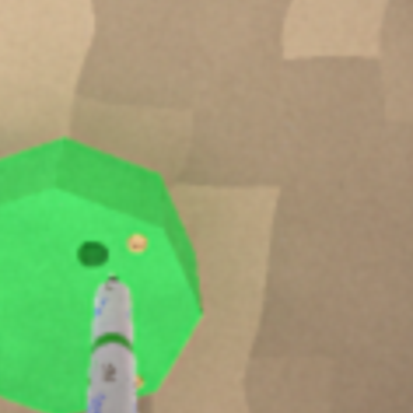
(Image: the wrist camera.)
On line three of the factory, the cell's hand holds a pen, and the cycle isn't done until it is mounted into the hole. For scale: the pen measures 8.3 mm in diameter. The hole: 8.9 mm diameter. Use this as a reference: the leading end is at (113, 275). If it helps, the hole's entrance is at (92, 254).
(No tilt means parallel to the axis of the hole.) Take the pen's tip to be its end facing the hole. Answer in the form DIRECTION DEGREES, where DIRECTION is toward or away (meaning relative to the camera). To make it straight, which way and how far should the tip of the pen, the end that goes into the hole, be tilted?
toward 16

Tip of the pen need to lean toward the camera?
Yes
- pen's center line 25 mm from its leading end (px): (112, 304)
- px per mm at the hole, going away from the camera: 3.1
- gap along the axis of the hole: 10.0 mm
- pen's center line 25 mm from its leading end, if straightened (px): (109, 329)
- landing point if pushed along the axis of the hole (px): (114, 255)
